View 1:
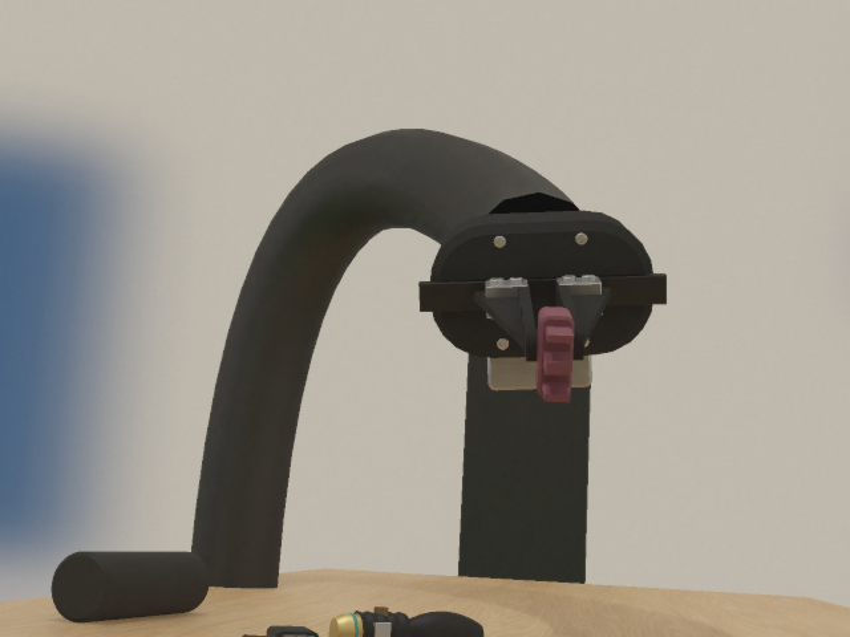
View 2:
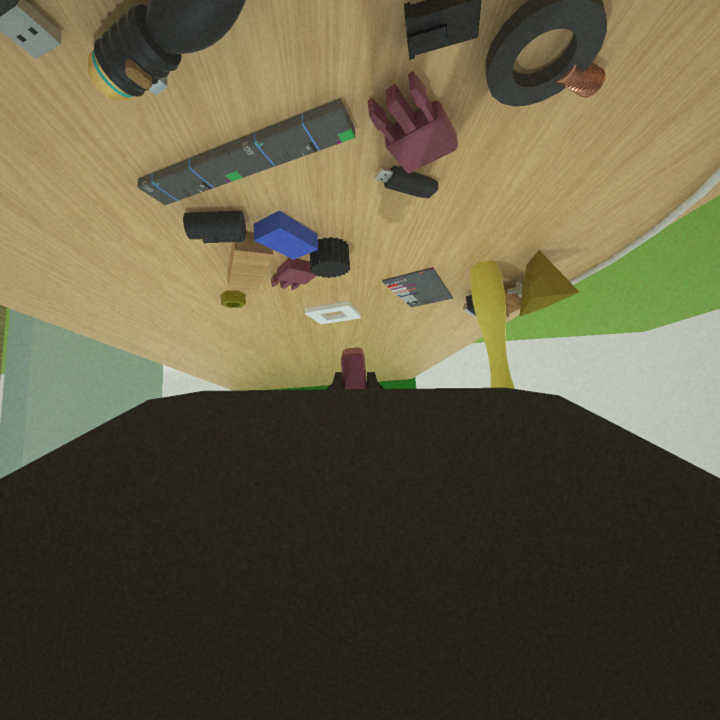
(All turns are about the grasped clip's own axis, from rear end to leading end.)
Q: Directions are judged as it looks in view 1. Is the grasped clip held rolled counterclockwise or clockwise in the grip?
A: clockwise
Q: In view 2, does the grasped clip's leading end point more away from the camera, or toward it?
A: away
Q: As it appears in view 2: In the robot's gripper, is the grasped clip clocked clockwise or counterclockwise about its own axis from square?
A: counterclockwise
